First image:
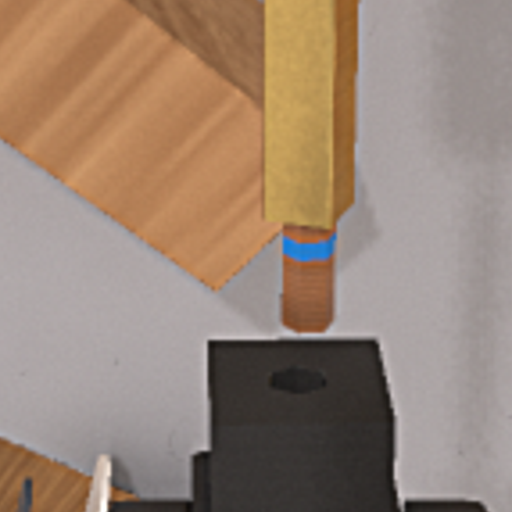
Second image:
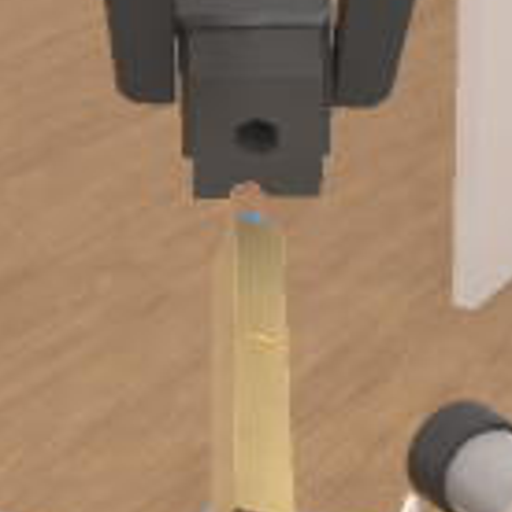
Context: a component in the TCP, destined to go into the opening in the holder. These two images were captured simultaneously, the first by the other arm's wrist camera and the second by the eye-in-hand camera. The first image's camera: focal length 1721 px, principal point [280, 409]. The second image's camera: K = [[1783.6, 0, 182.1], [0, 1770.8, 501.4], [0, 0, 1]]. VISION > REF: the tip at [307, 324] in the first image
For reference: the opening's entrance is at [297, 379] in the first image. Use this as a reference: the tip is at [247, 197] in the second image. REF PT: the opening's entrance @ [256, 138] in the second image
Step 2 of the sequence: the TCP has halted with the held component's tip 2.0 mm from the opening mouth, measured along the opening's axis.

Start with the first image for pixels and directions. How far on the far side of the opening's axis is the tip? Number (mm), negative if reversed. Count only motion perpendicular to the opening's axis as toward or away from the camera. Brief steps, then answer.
The first image: tip at [307, 324], opening at [297, 379]
The second image: tip at [247, 197], opening at [256, 138]
Let g be the gap along the axis, d the offset away from the first image's camera, and s the offset to the right in the first image
s ≈ 0.8 mm
In the first image it looks 4.5 mm out along the axis: 0.89 g + 0.45 d = 4.5
In the second image it looks 6.2 mm out along the axis: 0.49 g + 0.87 d - 0.06 s = 6.2
Solving: g = 2.0 mm, d = 6.1 mm
=> 6.1
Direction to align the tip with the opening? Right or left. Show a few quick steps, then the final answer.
Tip at [307, 324], opening at [297, 379]
Gap along the axis ≈ 2.0 mm
Pushed straight in, it lands at [307, 345]
Its miss has a component of 9.5 px right
Scale that way ≈ 12.41 px/mm
Offset = 9.5 / 12.41 = 0.8 mm
=> Left
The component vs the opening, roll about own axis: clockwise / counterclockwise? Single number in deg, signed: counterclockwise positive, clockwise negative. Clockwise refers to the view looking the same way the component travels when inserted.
-22
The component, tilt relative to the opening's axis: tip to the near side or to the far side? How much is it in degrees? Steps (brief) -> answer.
Tip at [307, 324]
20 mm back along its center line: [311, 84]
If it were straight, that would be at [311, 86]
The difference has a component of 1.2 px to the far side
At about 3.98 px/mm, that's 1.2 / 3.98 = 0.3 mm
Its tail end leans asin(0.3 / 20) = 1° that way, so its tip points to the near side
=> 1° to the near side
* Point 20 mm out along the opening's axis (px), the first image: [300, 137]
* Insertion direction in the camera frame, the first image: [0.00, 0.88, 0.47]
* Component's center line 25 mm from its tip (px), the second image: [249, 333]
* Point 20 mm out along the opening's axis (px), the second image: [259, 239]
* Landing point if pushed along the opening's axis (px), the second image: [247, 187]
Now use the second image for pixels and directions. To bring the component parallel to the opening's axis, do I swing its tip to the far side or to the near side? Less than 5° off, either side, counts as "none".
none
